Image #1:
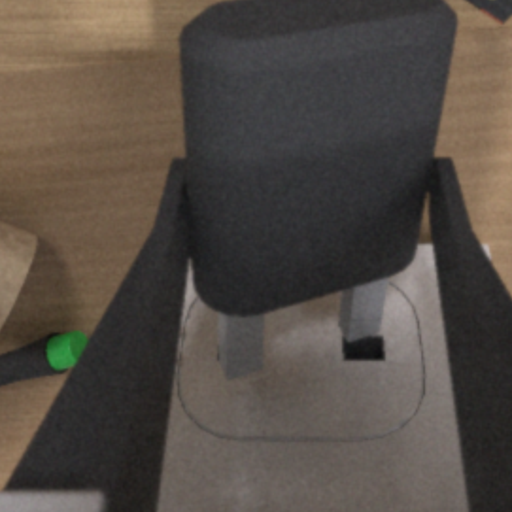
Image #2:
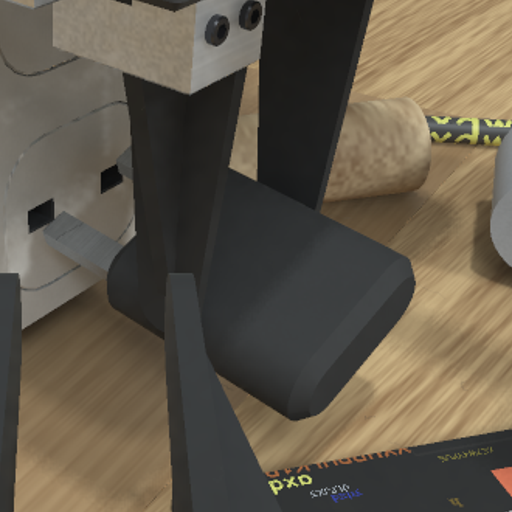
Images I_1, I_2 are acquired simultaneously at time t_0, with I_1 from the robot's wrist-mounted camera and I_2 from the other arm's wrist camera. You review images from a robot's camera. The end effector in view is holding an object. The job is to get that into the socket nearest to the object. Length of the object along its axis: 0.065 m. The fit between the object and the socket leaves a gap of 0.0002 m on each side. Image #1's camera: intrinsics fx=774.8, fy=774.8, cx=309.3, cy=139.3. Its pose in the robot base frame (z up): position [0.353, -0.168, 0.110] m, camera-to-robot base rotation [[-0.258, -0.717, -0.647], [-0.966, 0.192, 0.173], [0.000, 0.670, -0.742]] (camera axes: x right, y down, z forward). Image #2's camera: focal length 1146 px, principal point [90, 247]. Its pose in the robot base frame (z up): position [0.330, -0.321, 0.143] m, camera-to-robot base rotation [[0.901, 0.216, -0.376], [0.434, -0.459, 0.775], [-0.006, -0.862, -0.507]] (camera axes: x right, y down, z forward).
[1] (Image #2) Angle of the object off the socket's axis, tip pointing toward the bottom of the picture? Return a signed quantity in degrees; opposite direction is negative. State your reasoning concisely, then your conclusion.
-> Tip at [90, 190]
50 mm back along its center line: [292, 305]
If it were straight, that would be at [304, 275]
The difference has a component of 32.4 px toward the bottom of the picture
At about 5.63 px/mm, that's 32.4 / 5.63 = 5.8 mm
Its rear end leans asin(5.8 / 50) = 7° that way, so its tip points toward the top of the picture
Answer: -7
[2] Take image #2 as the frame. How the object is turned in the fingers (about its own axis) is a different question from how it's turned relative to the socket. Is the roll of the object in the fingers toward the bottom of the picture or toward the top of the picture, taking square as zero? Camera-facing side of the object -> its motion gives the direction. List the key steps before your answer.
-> Across its tip, its midline runs from [42, 236] to [135, 146]
Square in the fingers, that would run from [40, 215] to [136, 168]
So it's rolled about 23° toward the bottom of the picture
Answer: Down
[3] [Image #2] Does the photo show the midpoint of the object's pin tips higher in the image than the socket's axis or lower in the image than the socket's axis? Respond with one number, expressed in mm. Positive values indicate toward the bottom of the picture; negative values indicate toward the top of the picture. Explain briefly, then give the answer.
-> Tip at [90, 190], socket at [77, 195]
Gap along the axis ≈ 3.5 mm
Pushed straight in, it lands at [77, 185]
Its miss has a component of 9.4 px toward the top of the picture
Scale that way ≈ 4.91 px/mm
Offset = 9.4 / 4.91 = 1.9 mm
Answer: -1.9
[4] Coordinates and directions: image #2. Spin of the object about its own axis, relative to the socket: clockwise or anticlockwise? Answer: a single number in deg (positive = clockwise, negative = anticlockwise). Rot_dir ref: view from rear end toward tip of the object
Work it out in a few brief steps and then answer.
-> Across its tip, its midline runs from [42, 236] to [135, 146]
Matched to the socket, that would run from [40, 215] to [136, 167]
So it's rolled about 23° anticlockwise
Answer: -23
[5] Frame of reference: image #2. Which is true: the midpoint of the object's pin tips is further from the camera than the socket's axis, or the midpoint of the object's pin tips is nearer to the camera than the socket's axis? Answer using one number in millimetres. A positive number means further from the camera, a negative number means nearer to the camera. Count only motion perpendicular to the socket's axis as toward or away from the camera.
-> -1.4
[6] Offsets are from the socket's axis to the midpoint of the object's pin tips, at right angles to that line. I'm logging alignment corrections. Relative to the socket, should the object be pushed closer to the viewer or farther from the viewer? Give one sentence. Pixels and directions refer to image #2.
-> It should be pushed farther from the viewer.
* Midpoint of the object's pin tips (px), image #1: [301, 348]
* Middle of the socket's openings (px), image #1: [301, 347]
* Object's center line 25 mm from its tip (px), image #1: [308, 243]
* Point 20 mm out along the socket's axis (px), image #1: [300, 277]
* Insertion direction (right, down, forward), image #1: [0.00, 0.74, 0.67]
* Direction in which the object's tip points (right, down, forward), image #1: [-0.05, 0.81, 0.59]
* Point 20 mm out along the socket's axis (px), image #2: [155, 226]
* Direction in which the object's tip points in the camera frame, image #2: [-0.72, -0.43, 0.54]
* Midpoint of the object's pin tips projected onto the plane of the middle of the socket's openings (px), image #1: [301, 359]
